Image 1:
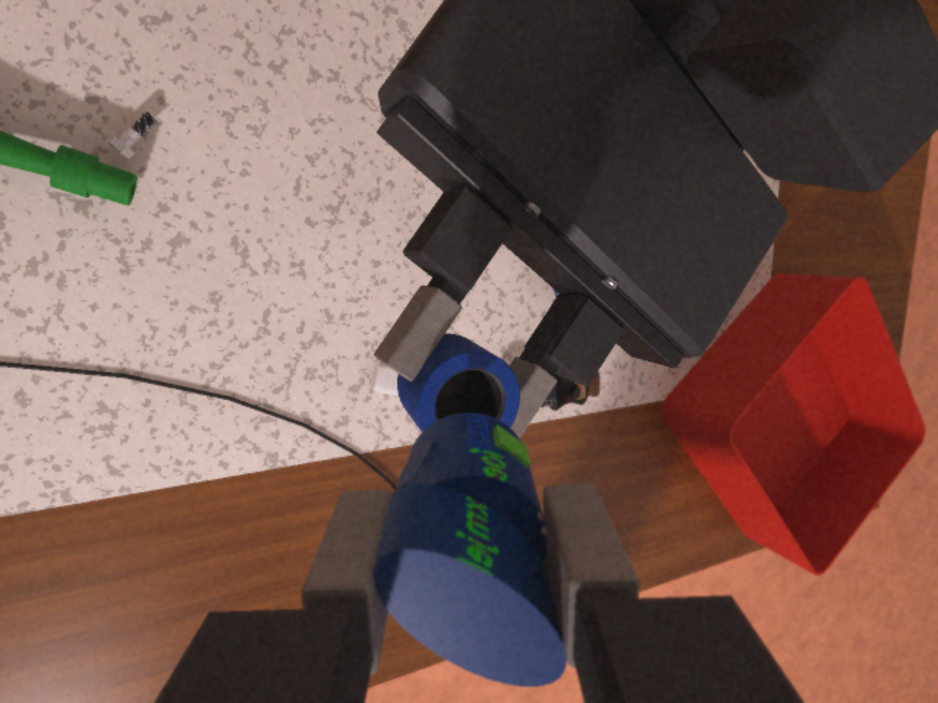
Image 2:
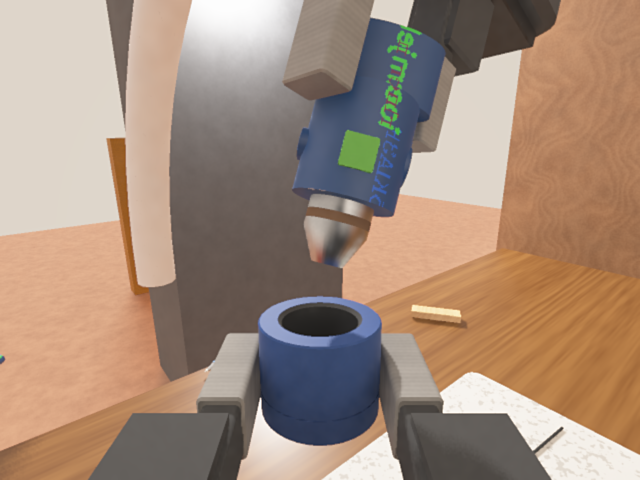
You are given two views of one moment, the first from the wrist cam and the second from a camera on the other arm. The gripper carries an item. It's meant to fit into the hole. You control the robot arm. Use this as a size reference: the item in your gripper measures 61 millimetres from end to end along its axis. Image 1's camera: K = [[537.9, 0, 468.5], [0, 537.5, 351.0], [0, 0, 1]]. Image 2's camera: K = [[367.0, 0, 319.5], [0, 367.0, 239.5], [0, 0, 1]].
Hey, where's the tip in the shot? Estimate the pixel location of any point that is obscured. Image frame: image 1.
(467, 437)

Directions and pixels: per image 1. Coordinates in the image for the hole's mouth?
(471, 404)

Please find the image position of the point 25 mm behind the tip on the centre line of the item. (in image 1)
(468, 489)

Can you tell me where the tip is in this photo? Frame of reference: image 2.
(327, 264)

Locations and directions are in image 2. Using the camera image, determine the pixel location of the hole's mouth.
(319, 317)

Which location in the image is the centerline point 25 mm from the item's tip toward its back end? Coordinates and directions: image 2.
(350, 171)

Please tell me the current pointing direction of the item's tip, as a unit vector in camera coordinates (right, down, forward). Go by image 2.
[-0.25, 0.97, -0.04]

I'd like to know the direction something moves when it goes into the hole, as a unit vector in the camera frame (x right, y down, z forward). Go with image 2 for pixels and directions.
[0.00, 0.98, 0.20]

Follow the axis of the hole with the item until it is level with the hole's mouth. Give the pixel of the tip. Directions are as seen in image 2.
(326, 307)

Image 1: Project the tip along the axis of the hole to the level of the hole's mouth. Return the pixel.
(451, 421)

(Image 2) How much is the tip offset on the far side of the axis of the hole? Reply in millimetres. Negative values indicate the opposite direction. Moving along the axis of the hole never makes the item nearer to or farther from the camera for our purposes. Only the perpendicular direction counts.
6.7

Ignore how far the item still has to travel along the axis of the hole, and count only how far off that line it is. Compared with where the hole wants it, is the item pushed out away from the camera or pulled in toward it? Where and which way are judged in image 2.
Pushed out

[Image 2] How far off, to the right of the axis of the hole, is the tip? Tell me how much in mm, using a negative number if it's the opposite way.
1.8

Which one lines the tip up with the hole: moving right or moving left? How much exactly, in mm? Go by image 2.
left, 1.8 mm

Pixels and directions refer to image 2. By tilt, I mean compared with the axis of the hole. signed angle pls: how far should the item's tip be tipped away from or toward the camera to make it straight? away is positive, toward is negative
+14°

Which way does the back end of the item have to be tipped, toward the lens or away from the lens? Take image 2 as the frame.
Toward the lens

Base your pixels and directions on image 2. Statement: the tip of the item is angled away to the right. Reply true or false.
false

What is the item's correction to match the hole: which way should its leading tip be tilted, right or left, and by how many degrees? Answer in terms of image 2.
Right, 14 degrees

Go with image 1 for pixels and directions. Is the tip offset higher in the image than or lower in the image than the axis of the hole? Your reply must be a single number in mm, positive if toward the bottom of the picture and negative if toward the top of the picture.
4.1
